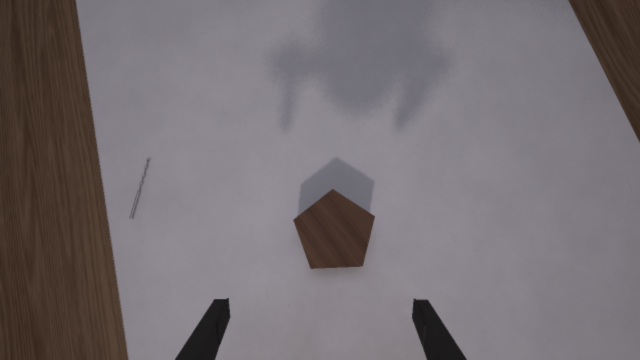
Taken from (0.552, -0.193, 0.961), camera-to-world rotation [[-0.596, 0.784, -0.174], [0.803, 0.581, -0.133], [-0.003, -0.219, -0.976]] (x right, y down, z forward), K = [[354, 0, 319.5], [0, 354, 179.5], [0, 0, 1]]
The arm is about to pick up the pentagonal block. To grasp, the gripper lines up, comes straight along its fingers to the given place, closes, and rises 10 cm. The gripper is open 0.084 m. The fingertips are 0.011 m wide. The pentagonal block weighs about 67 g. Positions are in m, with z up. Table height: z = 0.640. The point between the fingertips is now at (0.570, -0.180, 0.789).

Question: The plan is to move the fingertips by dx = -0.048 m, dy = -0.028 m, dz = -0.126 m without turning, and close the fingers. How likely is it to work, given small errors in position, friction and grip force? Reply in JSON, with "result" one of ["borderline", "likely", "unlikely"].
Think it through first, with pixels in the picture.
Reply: Open fingertips: (278, 219) and (378, 219)
Their height above the table: 0.023 m
Way in: clear.
The fingers overlap it by 0.023 m from their tips.
Width at the pads: 0.064 m
Once gripped, the pads press on it head-on.
Weight: about 67 g
Center of mass: (333, 233)
The pads can hold that.
Answer: {"result": "likely"}

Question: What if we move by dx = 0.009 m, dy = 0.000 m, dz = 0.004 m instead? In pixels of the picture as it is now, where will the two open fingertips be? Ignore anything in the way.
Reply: (214, 325) and (404, 325)

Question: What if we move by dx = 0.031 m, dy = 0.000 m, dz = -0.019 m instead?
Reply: (199, 355) and (368, 355)

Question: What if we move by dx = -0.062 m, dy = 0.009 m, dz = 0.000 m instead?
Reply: (325, 211) and (498, 212)

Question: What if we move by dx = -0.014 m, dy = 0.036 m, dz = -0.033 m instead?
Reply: (312, 319) and (467, 320)

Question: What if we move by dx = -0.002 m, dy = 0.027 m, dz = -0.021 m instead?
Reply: (283, 331) and (448, 331)

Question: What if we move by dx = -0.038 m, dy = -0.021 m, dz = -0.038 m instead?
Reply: (260, 222) and (402, 222)

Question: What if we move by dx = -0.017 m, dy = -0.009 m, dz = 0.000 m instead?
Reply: (237, 264) and (416, 264)
